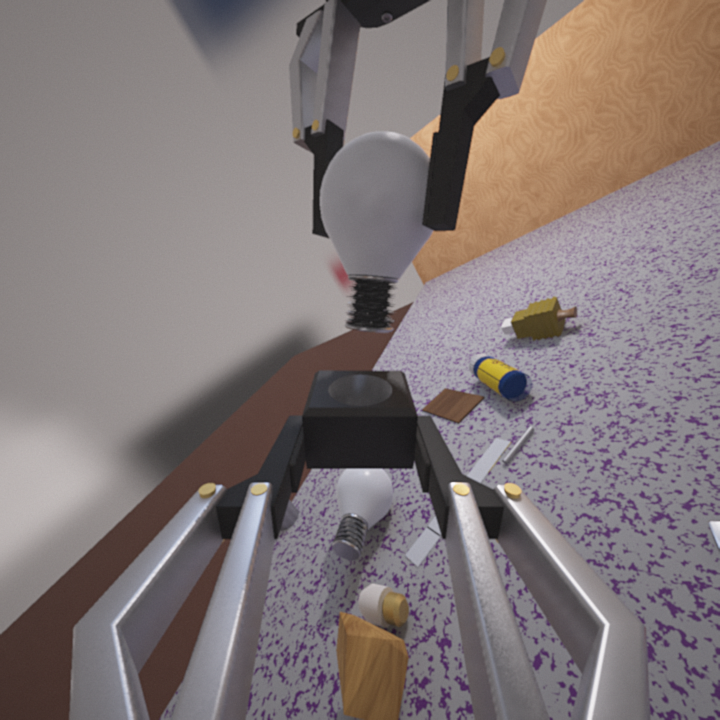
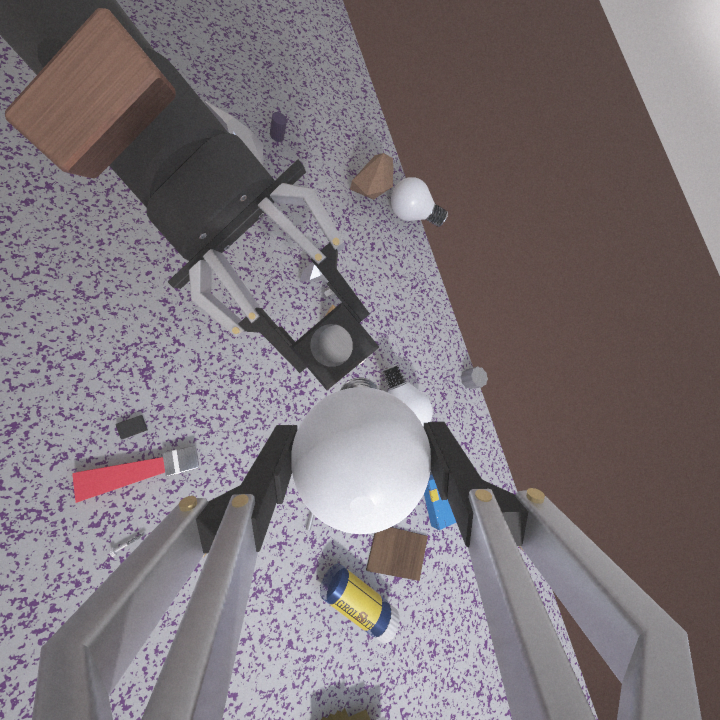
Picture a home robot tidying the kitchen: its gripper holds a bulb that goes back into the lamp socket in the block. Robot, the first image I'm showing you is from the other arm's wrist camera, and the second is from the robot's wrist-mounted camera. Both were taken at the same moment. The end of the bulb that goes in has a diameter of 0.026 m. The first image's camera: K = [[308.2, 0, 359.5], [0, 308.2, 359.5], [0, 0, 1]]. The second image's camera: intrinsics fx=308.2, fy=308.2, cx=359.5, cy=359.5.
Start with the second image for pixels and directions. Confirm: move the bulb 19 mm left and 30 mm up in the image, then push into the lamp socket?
No. Swing the bulb's tail end 3.8° left and 12.1° up in the image, pivoting on its leading end. Then make that move, and push it straight in.
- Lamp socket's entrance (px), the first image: (360, 388)
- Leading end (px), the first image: (368, 329)
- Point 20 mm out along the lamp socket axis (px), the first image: (360, 345)
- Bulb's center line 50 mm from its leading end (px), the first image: (378, 225)
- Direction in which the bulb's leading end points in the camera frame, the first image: [-0.08, 0.98, 0.20]
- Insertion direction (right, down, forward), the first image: [0.00, 0.92, 0.40]
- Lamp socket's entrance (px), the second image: (331, 345)
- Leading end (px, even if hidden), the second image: (359, 396)
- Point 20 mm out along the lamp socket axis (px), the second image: (326, 347)
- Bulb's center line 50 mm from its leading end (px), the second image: (360, 443)
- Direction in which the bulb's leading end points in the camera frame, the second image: [-0.01, -0.30, 0.95]
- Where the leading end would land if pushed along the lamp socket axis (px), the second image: (361, 391)
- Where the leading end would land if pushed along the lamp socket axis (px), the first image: (368, 356)
